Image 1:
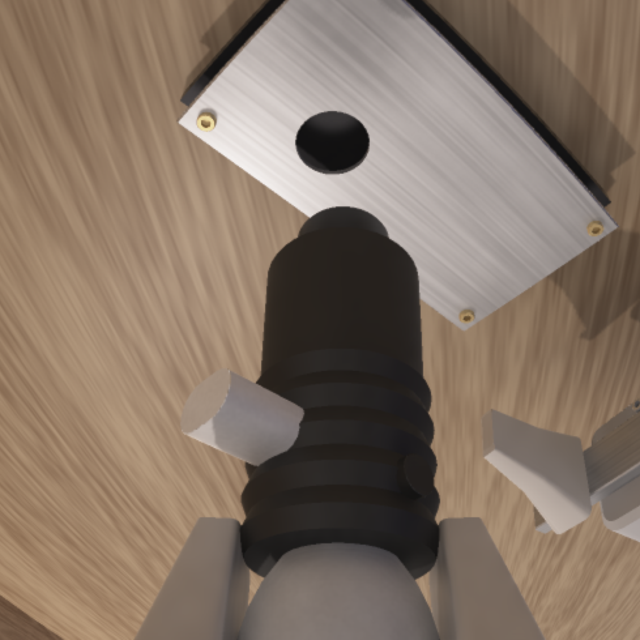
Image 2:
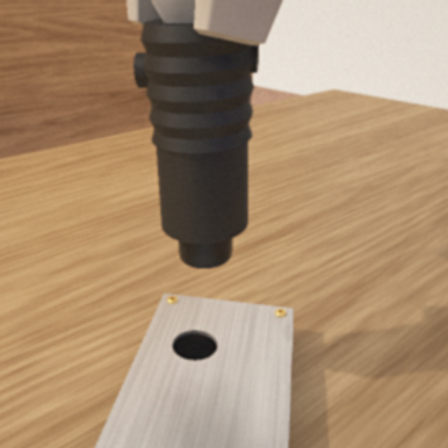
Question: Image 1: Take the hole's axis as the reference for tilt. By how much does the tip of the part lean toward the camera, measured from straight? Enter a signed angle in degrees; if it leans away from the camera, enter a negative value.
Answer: 3°
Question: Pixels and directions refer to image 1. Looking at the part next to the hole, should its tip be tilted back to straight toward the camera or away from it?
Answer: Its tip should be tilted back away from the camera.
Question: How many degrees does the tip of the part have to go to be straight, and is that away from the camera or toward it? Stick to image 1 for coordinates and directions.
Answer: 3°, away from the camera
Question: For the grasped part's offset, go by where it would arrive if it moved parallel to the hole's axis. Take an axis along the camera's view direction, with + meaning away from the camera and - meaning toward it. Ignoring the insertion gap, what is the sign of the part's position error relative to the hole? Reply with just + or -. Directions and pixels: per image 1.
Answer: -
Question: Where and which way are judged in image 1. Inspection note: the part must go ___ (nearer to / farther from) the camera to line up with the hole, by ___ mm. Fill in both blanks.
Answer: Farther from, 2.6 mm
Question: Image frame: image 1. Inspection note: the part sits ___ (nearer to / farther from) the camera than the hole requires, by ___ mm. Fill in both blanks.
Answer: Nearer to, 2.6 mm
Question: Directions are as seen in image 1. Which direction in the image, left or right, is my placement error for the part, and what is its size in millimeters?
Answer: Right, 2.4 mm
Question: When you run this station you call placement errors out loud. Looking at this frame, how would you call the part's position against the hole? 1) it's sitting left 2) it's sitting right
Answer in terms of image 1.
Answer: 2
